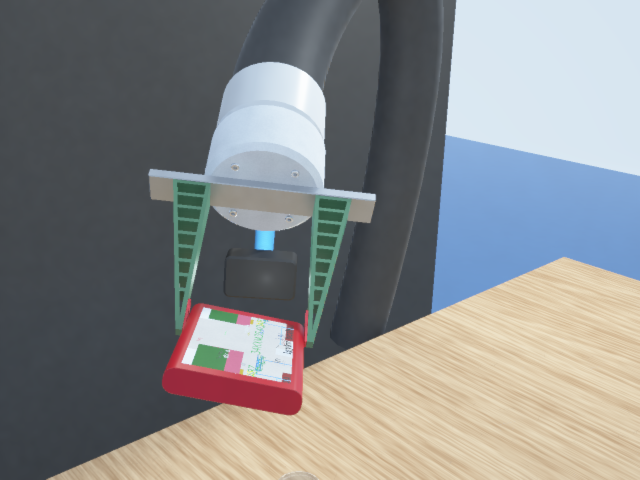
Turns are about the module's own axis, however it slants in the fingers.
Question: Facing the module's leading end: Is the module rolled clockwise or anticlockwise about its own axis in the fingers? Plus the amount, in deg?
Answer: 6° clockwise
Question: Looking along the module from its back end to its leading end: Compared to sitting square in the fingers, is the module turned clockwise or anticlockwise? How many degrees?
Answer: 6° anticlockwise
